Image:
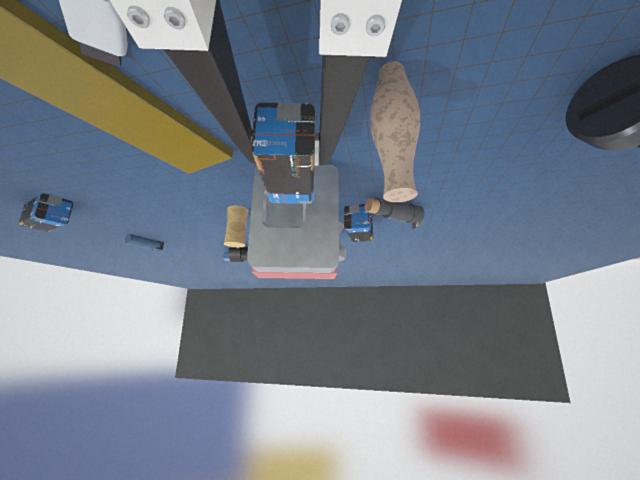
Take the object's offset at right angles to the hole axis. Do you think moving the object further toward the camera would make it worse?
Yes

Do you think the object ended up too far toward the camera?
Yes

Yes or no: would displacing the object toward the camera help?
No

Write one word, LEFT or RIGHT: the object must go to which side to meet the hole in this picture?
LEFT

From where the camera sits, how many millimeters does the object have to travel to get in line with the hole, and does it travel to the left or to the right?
8 mm, to the left
